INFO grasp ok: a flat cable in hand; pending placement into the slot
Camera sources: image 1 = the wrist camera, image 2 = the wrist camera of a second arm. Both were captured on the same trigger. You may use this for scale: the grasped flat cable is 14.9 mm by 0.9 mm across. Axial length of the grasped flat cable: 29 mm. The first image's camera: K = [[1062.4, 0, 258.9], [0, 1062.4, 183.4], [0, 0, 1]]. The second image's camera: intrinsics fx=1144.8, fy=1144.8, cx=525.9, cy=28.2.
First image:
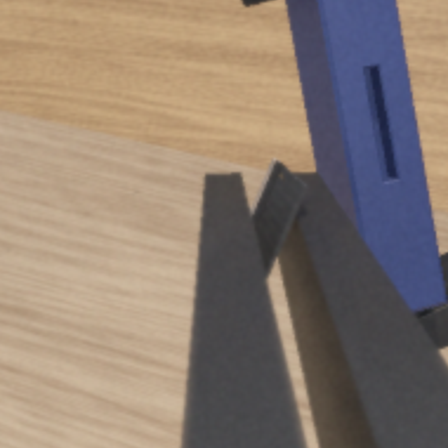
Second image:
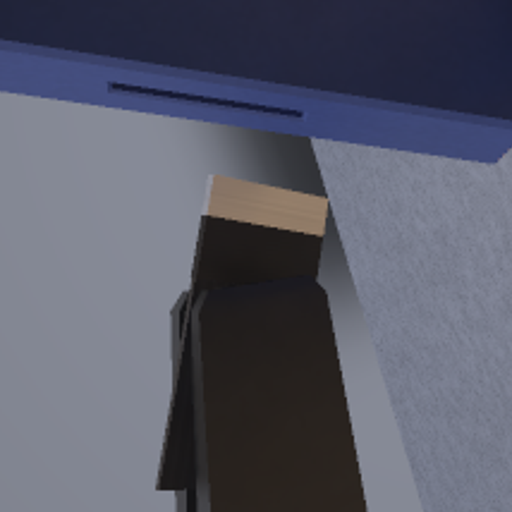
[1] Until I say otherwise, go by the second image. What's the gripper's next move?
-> Swing the flat cable's rear end 9° closer to the camera, pivoting on its tip. Roll it 34° counterclockwise, as seen from its rear end. Move the flat cable 7 mm left and 21 mm closer to the camera. Then slide it straight in.
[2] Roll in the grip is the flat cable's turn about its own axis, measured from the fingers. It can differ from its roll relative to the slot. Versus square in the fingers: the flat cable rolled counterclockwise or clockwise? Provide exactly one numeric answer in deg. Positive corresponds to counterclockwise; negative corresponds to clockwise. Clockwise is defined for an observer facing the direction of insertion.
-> -23
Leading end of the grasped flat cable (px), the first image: [254, 209]
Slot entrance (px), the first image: [381, 124]
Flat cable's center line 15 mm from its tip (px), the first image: [265, 227]
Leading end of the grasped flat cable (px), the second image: [271, 187]
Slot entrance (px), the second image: [209, 102]
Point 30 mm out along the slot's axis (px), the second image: [141, 476]
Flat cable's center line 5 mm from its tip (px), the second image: [263, 236]
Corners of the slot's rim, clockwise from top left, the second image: [110, 83], [304, 113], [301, 120], [111, 92]
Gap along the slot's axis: 1 mm
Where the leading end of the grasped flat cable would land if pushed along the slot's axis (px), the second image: [272, 179]
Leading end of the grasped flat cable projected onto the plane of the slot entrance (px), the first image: [252, 208]
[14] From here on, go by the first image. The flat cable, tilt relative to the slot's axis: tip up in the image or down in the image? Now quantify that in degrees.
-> 4° up
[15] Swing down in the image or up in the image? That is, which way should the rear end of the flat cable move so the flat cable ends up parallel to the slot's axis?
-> Up
